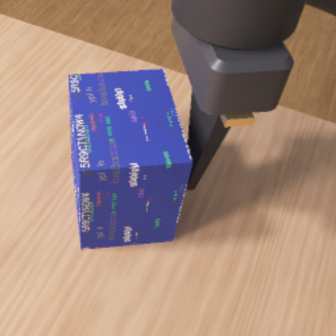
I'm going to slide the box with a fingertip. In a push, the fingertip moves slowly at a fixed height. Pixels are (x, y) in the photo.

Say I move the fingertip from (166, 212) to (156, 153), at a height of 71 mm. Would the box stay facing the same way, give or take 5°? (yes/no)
no
